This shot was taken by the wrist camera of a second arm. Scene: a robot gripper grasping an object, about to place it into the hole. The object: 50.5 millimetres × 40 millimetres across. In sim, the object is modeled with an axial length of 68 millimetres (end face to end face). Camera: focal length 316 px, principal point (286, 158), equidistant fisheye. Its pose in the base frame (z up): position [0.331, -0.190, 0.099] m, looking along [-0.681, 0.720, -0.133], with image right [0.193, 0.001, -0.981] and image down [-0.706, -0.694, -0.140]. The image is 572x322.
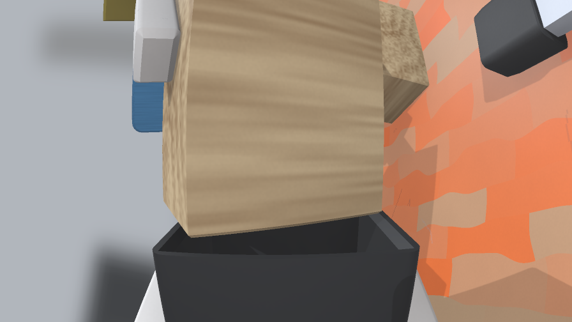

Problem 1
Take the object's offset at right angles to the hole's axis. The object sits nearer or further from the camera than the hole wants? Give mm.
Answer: Further, 1.8 mm.
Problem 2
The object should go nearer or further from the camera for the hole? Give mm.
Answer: Nearer, 1.8 mm.
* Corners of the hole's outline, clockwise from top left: (209, 201), (359, 199), (403, 245), (169, 248)
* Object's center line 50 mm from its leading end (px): (266, 32)
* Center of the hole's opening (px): (285, 220)
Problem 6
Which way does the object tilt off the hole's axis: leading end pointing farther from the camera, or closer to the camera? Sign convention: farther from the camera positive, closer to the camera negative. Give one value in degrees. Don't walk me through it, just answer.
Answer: -5
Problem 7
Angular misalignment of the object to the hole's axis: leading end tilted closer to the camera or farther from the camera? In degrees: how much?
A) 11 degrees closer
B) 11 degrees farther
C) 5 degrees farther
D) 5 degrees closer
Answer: D
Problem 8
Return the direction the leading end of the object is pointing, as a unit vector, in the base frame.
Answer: [-0.74, -0.66, -0.14]
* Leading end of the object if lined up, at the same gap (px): (285, 211)
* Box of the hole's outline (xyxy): [169, 199, 403, 248]
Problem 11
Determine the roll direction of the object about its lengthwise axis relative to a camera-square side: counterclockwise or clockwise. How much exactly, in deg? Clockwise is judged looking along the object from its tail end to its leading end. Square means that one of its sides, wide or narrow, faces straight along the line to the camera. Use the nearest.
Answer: Counterclockwise, 25 degrees
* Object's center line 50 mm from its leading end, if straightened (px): (262, 27)
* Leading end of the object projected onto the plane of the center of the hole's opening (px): (264, 218)
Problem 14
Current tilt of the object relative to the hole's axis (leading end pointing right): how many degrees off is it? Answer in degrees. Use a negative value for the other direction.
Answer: -1
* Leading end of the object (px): (263, 209)
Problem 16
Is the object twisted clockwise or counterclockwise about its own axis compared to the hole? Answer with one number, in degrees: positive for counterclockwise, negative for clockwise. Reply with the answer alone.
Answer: +28
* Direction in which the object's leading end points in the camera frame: [-0.01, 1.00, 0.04]
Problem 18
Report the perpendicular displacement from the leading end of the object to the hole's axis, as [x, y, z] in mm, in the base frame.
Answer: [2.1, -1.2, -5.7]
